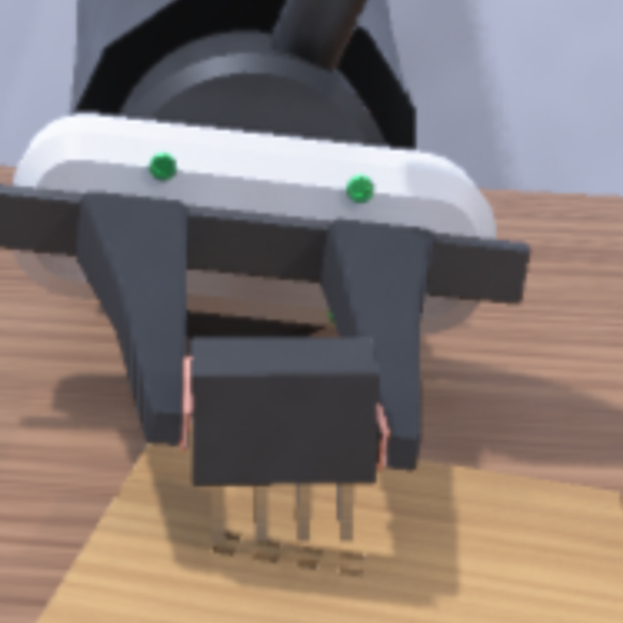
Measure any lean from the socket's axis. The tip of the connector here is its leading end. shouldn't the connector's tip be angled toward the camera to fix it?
yes
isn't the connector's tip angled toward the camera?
no
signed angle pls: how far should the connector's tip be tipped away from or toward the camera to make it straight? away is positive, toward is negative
-6°
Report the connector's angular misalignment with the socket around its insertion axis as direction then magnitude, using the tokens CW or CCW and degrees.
CCW 10
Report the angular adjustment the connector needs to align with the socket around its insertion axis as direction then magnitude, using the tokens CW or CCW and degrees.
CW 10
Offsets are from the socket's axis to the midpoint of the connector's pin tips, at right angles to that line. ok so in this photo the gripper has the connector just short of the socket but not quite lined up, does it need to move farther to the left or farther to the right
farther to the right
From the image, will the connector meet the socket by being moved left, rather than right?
No
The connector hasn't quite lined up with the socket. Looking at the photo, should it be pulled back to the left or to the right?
It should be pulled back to the right.
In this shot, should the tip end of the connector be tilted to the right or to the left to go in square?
It should be tilted to the left.
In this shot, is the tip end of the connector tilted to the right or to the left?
It's tilted to the right.
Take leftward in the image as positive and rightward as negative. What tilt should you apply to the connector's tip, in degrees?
6°
